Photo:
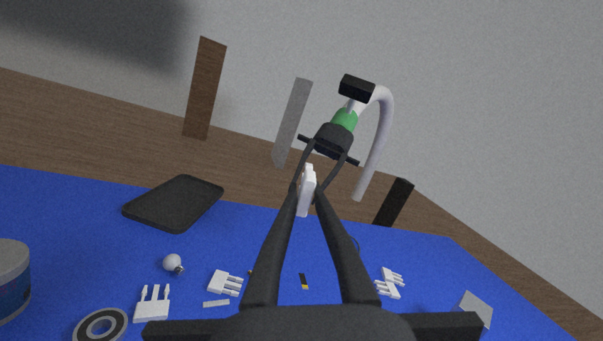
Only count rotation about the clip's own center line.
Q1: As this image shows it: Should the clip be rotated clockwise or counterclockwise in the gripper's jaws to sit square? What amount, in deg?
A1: 16 degrees counterclockwise
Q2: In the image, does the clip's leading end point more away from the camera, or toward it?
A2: Away
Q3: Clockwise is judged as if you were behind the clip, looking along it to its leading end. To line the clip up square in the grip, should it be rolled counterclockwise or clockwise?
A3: Counterclockwise
